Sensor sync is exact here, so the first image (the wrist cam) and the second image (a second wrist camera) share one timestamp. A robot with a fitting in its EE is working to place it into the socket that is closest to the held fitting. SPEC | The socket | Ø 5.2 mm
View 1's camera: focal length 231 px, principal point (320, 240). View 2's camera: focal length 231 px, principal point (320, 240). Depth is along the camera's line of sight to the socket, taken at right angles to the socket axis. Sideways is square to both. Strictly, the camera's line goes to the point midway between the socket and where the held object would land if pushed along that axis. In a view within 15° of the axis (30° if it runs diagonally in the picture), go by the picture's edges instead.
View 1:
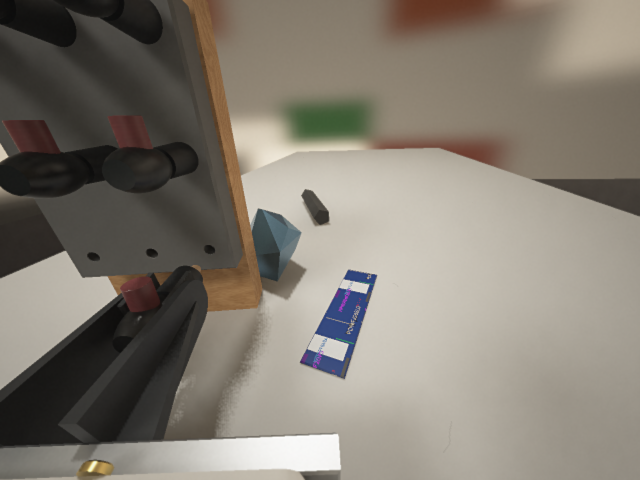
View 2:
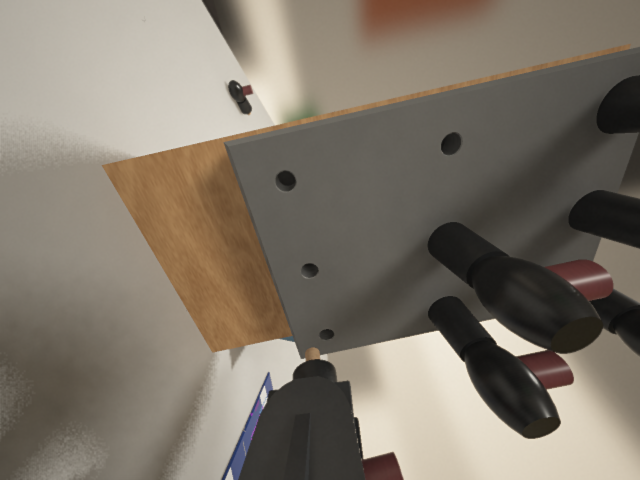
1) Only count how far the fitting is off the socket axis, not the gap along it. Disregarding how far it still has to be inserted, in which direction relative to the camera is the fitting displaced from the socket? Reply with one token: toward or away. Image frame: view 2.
toward
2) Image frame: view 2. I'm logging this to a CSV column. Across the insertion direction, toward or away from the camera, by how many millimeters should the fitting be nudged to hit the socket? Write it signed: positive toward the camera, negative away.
-3
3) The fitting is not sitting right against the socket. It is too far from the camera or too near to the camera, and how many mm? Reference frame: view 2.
Too near to the camera, by 3 mm.
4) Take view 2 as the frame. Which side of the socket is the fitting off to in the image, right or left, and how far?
Left, 5 mm
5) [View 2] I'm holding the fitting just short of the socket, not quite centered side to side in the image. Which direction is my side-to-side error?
Leftward.
